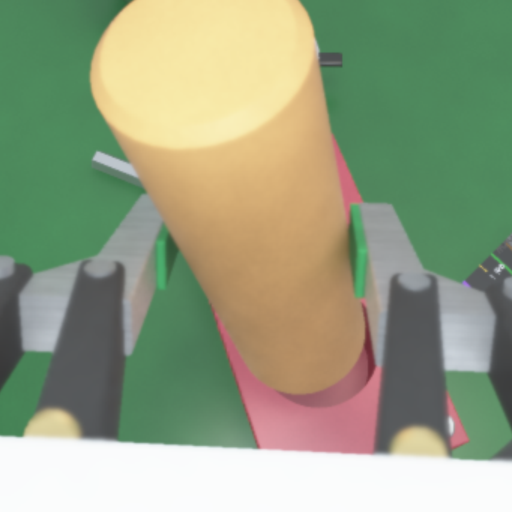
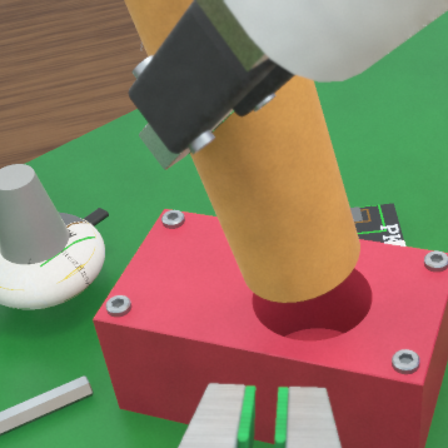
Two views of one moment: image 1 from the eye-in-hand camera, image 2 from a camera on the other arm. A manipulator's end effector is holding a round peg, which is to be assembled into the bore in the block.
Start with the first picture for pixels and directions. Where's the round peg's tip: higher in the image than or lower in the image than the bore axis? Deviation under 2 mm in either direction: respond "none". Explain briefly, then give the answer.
Lower end at [301, 332], bore at [316, 342]
Gap along the axis ≈ 16.3 mm
Pushed straight in, it lands at [299, 347]
Its miss has a component of 4.3 px toward the bottom of the picture
Scale that way ≈ 3.91 px/mm
Offset = 4.3 / 3.91 = 1.1 mm
So: none
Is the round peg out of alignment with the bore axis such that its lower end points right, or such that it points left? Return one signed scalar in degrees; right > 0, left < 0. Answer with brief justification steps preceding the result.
Lower end at [301, 332]
50 mm back along its center line: [267, 237]
If it were straight, that would be at [309, 270]
The difference has a component of 41.3 px left
At about 5.36 px/mm, that's 41.3 / 5.36 = 7.7 mm
Its back end leans asin(7.7 / 50) = 9° that way, so its lower end points right
So: 9
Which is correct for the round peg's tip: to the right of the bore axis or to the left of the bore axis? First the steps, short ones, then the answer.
Lower end at [301, 332], bore at [316, 342]
Gap along the axis ≈ 16.3 mm
Pushed straight in, it lands at [299, 347]
Its miss has a component of 17.1 px left
Scale that way ≈ 3.87 px/mm
Offset = 17.1 / 3.87 = 4.4 mm
So: left
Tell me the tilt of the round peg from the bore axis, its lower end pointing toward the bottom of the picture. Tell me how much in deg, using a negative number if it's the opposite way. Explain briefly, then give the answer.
Lower end at [301, 332]
50 mm back along its center line: [267, 237]
If it were straight, that would be at [309, 270]
The difference has a component of 34.3 px toward the top of the picture
At about 5.14 px/mm, that's 34.3 / 5.14 = 6.7 mm
Its back end leans asin(6.7 / 50) = 8° that way, so its lower end points toward the bottom of the picture
So: 8
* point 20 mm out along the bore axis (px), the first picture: [320, 324]
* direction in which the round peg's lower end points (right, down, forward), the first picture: [0.17, 0.56, 0.81]
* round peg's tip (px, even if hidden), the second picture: [302, 262]
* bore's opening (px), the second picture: [311, 297]
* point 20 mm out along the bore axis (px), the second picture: [308, 240]
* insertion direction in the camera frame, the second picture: [0.08, 0.71, 0.70]
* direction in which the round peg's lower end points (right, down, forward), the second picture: [0.28, 0.66, 0.70]
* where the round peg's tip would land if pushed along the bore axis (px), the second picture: [305, 308]
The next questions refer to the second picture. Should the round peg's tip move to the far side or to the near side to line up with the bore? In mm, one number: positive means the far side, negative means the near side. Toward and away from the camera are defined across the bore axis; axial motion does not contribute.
4.1
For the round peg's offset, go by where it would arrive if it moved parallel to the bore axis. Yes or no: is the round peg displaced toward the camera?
Yes
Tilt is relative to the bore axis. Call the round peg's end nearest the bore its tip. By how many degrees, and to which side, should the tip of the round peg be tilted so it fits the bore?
12° to the left
